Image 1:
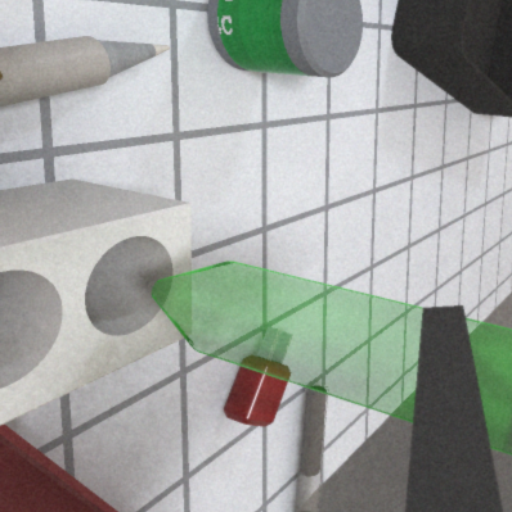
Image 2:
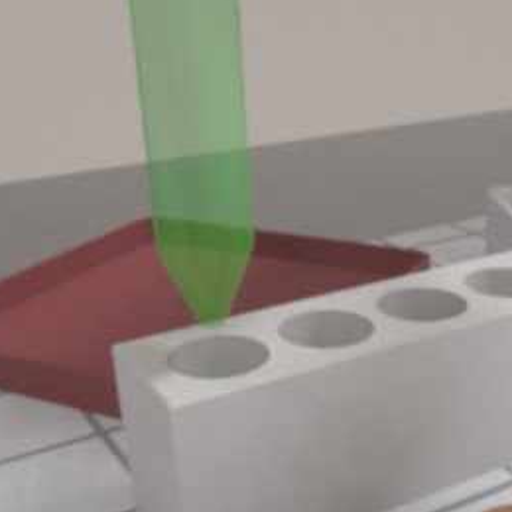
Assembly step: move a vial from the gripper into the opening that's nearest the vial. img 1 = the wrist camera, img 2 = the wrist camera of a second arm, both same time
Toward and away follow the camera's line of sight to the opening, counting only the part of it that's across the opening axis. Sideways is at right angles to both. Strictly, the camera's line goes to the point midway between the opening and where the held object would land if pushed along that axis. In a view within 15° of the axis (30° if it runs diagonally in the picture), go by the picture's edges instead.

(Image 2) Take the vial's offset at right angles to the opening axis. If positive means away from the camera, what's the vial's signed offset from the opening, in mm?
-0.9 mm
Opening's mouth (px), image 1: [132, 285]
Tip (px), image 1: [160, 289]
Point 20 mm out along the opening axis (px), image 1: [184, 300]
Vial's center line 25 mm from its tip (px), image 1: [229, 309]
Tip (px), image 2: [212, 324]
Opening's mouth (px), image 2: [218, 356]
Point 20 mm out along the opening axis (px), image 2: [212, 287]
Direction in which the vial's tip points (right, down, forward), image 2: [0.02, 0.89, 0.46]
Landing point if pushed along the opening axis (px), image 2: [215, 357]
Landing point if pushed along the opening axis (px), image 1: [135, 282]
